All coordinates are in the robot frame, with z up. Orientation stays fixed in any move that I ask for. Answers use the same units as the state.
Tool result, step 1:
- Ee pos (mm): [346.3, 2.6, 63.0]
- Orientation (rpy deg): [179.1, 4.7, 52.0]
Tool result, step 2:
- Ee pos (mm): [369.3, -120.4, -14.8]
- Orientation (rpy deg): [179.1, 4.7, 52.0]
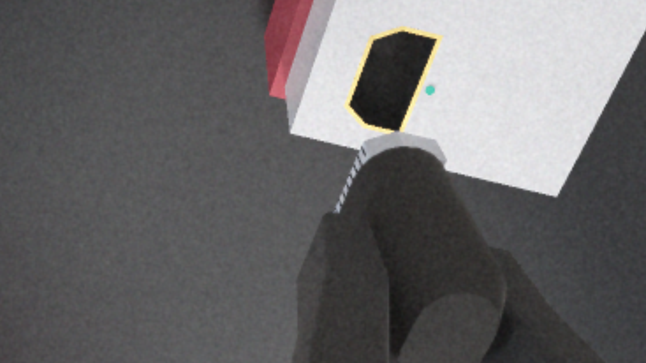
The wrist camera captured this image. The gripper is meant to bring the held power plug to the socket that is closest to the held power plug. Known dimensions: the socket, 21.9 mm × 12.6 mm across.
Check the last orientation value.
[179.1, 4.7, 52.0]
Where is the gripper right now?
[369.3, -120.4, -14.8]
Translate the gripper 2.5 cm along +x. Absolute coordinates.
[394.3, -120.4, -14.8]
